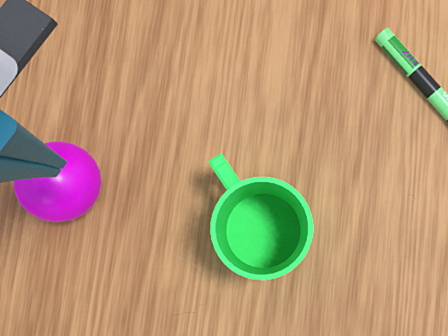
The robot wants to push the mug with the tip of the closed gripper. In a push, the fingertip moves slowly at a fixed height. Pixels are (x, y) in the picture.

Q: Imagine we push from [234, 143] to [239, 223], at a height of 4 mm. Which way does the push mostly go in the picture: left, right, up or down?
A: down

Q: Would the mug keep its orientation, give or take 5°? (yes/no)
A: no
